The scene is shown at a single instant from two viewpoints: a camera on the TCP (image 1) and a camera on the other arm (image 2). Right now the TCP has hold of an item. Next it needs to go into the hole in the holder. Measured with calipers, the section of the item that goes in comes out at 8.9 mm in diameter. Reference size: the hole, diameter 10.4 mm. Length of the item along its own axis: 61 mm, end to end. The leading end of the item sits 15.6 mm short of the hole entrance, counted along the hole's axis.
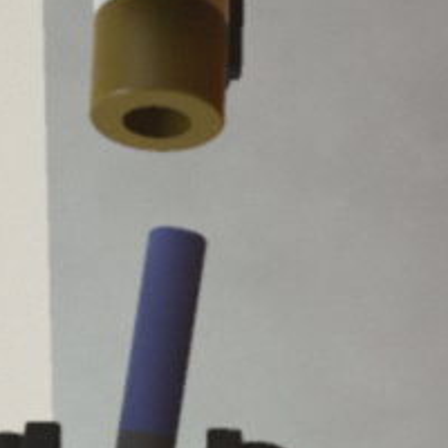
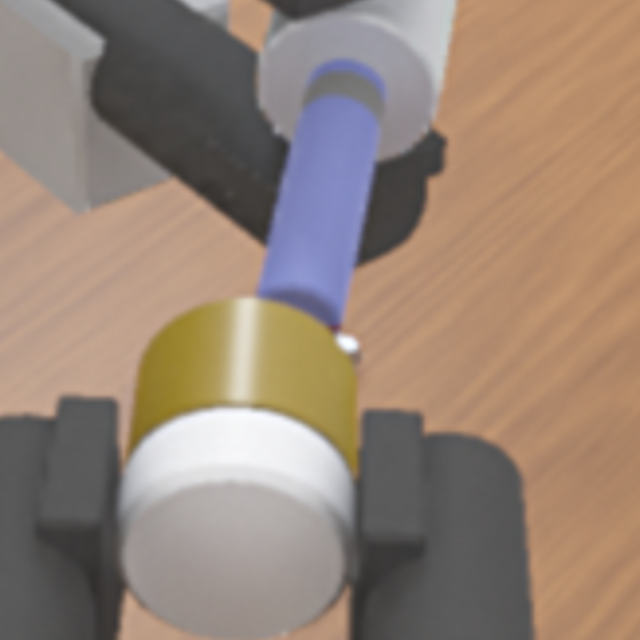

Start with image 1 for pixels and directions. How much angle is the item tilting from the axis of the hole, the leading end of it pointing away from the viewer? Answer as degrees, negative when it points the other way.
-7
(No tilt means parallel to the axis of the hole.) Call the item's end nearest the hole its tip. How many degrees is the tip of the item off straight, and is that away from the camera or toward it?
7°, toward the camera
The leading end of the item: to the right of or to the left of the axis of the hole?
right
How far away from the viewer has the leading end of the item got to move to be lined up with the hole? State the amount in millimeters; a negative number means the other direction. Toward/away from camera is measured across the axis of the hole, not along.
-4.2
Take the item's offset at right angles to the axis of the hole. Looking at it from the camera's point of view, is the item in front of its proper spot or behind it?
behind
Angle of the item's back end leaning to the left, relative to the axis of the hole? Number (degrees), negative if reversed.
7
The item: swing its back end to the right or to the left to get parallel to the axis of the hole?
right
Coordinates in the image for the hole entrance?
(156, 122)
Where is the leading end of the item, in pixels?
(178, 234)
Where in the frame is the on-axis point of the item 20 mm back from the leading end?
(158, 365)
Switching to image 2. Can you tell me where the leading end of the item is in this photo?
(296, 321)
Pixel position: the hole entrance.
(246, 386)
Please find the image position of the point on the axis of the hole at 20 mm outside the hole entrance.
(256, 261)
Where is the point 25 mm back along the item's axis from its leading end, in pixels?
(331, 162)
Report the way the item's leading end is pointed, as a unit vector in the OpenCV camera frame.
[-0.15, 0.74, -0.65]
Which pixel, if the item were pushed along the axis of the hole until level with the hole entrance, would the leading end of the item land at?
(291, 420)
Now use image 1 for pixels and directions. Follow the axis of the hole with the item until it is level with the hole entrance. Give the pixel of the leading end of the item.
(181, 136)
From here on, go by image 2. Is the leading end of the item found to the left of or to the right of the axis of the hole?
right
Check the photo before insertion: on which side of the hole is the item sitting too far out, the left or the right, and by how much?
The right, 4.3 mm
